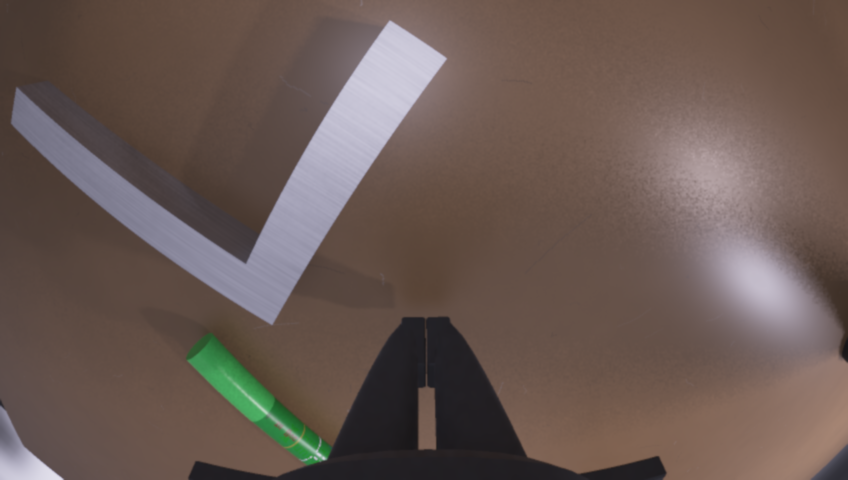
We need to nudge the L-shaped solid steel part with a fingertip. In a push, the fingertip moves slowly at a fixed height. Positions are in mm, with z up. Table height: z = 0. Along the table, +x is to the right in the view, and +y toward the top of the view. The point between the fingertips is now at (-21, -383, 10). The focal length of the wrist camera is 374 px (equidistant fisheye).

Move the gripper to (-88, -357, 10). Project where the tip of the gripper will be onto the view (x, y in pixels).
(222, 256)

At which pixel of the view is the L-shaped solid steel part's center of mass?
(186, 176)

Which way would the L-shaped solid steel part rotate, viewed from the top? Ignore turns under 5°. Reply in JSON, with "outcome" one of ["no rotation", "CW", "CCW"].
{"outcome": "CW"}

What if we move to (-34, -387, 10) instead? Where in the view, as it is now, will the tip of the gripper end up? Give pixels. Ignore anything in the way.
(386, 335)

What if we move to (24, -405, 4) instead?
(541, 359)

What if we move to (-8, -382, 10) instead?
(466, 325)

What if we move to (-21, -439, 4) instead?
(425, 417)
